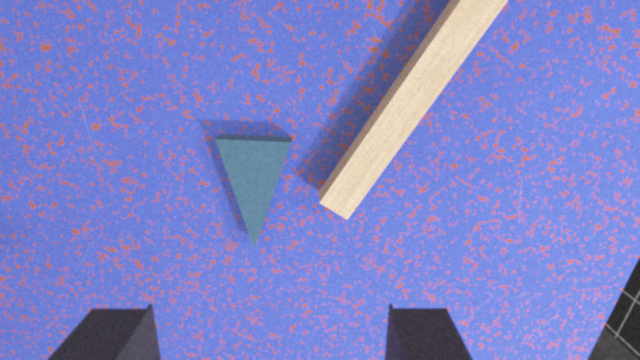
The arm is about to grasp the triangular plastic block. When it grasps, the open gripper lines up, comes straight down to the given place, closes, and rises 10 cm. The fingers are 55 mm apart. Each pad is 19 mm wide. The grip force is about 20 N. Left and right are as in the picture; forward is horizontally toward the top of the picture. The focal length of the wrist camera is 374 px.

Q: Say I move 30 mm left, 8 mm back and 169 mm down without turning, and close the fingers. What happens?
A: It's held firmly, and lifts cleanly.

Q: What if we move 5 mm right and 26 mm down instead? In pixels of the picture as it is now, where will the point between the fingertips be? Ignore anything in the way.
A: (296, 276)

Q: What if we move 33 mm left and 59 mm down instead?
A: (205, 229)

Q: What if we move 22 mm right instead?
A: (363, 336)

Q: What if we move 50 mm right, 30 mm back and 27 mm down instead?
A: (435, 351)

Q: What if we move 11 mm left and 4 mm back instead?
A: (226, 349)
